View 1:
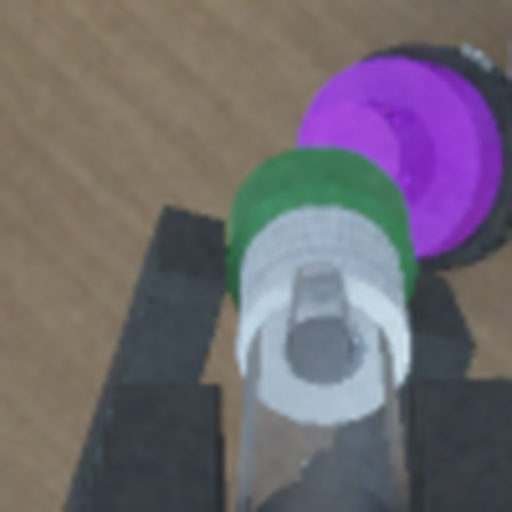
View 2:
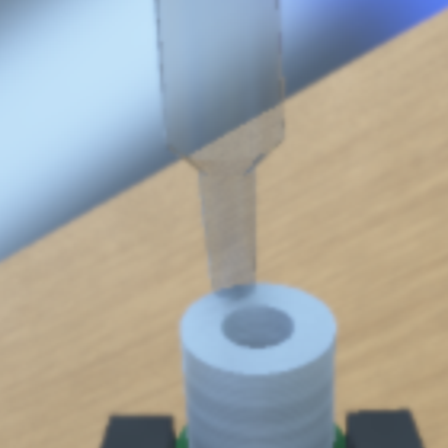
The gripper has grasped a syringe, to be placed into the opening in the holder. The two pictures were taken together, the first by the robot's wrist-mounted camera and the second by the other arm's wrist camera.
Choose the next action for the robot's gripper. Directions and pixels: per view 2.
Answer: Tilt the syringe's back end 4 degrees towards the camera, pivoting on its leading end. Shift the syringe 0.002 m right and 0.006 m towards the camera. Then slide it straight in.
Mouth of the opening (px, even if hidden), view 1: [324, 350]
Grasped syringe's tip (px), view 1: [318, 283]
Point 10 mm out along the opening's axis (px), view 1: [327, 410]
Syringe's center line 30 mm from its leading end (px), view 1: [321, 450]
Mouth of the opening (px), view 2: [257, 326]
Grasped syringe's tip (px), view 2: [234, 287]
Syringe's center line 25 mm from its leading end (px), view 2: [219, 40]
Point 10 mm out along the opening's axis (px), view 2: [255, 234]
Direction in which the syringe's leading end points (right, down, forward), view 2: [0.01, 0.95, 0.31]
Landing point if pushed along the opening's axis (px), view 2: [234, 290]
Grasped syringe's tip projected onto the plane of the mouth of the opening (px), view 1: [318, 282]
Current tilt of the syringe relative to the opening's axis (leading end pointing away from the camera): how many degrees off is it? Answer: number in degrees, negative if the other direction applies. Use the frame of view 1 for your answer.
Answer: 4
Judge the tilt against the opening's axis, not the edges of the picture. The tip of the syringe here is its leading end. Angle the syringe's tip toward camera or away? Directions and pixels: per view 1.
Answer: toward
